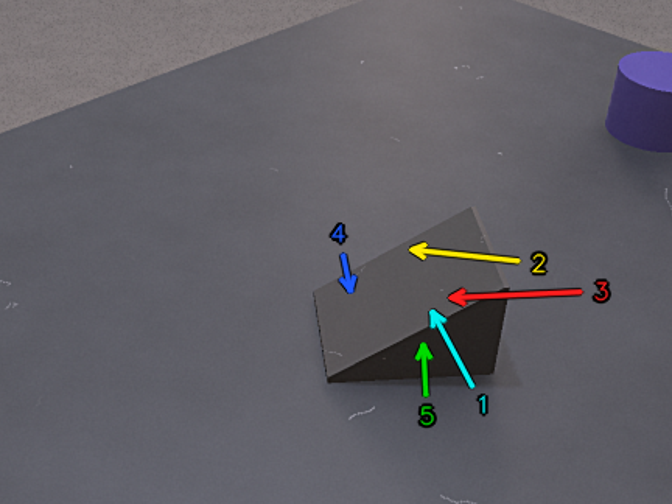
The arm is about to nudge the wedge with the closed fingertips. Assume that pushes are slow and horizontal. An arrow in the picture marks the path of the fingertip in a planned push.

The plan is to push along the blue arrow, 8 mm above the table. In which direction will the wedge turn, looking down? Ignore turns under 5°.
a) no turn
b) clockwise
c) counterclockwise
c

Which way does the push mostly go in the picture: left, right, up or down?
down
